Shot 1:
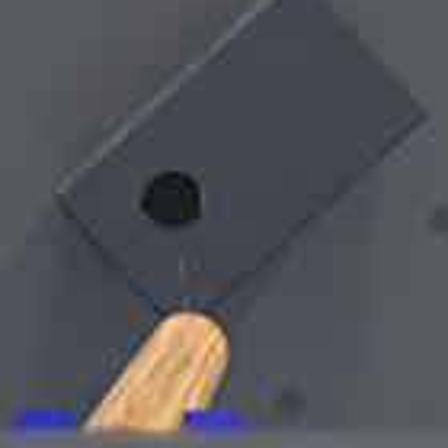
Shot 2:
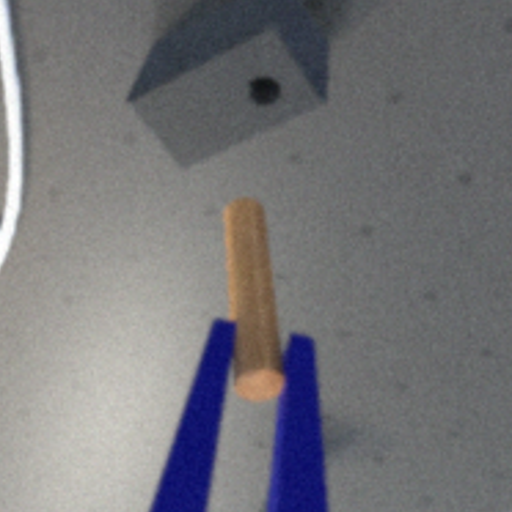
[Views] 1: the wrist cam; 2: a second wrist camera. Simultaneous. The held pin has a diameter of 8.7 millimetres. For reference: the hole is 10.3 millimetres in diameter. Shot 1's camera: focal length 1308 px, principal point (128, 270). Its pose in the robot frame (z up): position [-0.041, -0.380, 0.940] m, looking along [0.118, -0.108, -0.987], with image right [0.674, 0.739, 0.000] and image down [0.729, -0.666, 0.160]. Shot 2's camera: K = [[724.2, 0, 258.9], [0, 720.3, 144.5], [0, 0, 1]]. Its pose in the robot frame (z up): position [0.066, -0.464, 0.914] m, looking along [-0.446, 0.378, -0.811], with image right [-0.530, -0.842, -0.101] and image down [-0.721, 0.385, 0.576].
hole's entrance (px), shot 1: (172, 202)
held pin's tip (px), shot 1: (188, 351)
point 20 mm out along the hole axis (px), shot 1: (177, 217)
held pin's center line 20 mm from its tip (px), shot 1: (161, 398)
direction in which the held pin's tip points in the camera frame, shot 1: [0.18, -0.17, 0.97]
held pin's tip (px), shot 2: (244, 212)
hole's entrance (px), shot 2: (264, 91)
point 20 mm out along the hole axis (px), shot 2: (257, 128)
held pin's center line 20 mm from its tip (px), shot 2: (250, 281)
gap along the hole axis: 66.4 mm
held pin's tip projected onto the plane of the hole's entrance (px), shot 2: (271, 64)
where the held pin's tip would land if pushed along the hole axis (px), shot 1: (169, 261)

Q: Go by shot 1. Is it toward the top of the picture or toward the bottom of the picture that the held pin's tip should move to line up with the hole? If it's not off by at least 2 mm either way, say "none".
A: up

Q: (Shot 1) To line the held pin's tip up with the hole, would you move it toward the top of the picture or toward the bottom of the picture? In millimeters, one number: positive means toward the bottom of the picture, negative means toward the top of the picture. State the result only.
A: -9.4

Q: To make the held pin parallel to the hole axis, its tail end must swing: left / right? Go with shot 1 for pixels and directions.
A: right

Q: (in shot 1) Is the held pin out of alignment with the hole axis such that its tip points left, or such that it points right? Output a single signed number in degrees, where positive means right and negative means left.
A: 10.2

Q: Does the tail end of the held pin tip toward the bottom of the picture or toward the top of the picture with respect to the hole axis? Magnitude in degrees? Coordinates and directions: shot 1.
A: down, 0.5 degrees

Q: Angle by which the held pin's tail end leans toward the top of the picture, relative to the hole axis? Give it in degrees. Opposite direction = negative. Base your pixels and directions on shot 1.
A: -0.5

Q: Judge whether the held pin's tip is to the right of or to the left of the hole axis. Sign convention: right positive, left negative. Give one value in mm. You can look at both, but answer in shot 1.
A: -0.4

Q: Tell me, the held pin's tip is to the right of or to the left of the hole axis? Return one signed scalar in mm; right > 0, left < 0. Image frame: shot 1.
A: -0.4
